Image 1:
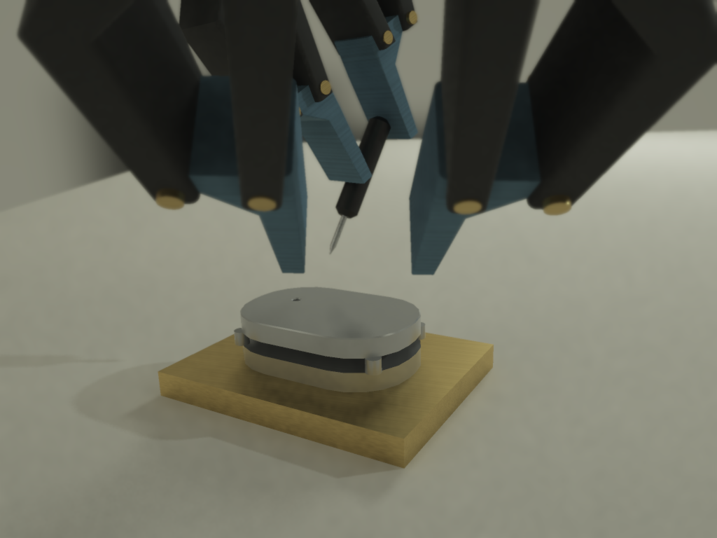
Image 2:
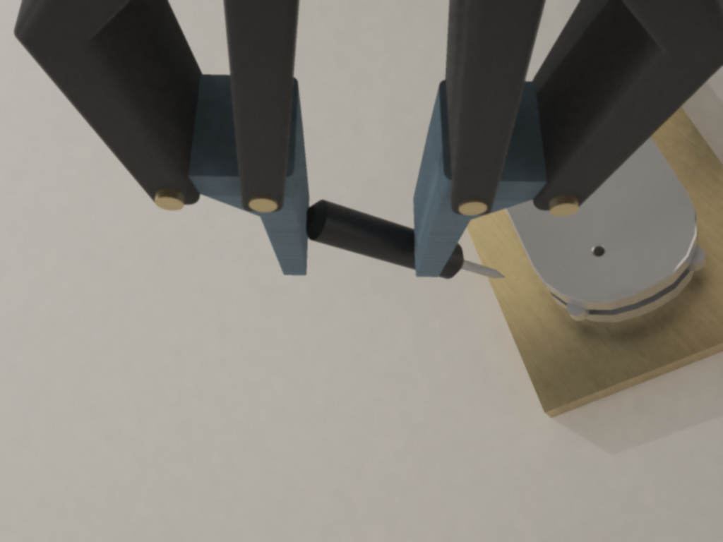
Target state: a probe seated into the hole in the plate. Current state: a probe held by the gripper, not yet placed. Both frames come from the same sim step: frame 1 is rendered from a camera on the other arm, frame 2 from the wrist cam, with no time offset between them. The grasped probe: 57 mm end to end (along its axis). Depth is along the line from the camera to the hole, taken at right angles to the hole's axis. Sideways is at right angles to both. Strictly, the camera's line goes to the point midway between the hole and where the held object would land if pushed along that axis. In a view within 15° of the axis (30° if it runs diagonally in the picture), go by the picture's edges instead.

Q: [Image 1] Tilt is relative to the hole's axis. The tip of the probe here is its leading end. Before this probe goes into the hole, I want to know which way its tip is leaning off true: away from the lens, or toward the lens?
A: Toward the lens
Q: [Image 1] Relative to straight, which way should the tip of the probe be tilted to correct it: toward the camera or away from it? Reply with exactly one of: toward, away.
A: away
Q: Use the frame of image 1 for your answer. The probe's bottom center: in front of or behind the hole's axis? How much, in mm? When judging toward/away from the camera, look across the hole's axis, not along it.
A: 19.5 mm behind
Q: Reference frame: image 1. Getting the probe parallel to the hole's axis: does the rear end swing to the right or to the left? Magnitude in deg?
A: 24° left
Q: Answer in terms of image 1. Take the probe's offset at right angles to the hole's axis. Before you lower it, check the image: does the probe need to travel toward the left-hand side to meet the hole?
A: Yes
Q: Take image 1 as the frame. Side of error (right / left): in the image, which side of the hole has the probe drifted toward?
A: Right
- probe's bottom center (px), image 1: [329, 254]
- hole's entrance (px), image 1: [296, 299]
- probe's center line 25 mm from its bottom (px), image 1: [353, 194]
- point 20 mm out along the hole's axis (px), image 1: [293, 244]
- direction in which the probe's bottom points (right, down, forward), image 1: [-0.35, 0.93, -0.09]
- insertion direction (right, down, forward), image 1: [0.03, 0.96, 0.27]
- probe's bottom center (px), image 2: [504, 277]
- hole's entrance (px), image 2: [598, 250]
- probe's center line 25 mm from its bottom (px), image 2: [427, 253]
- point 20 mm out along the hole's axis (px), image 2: [585, 218]
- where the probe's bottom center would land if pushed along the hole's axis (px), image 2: [515, 291]
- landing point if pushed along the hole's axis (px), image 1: [331, 281]
